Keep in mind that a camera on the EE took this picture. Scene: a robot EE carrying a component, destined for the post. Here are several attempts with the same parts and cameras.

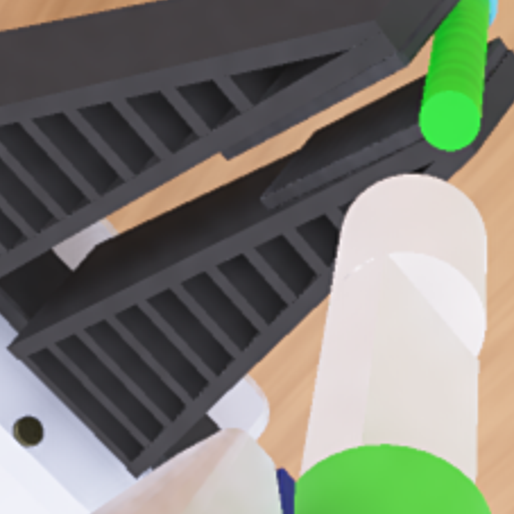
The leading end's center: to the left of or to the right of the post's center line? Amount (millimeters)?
1.7 mm left
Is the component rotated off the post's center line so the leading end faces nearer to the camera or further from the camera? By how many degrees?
2 degrees nearer
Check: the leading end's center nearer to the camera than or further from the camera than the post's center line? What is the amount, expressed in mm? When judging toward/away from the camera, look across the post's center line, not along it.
0.2 mm nearer

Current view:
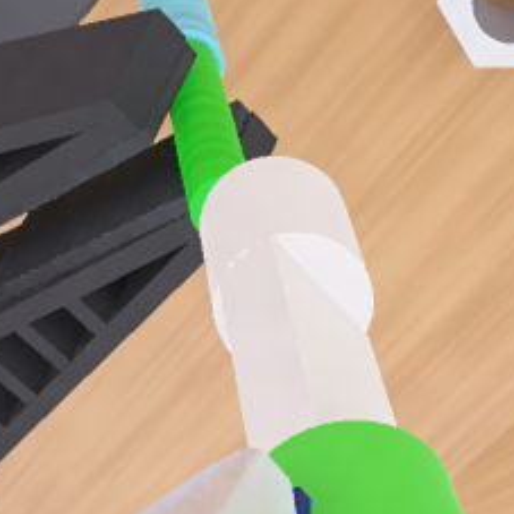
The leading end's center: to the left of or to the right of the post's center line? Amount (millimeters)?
3.7 mm right
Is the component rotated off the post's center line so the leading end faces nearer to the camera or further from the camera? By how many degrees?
1 degree nearer
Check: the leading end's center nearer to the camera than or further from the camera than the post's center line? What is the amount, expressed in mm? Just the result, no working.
2.0 mm nearer
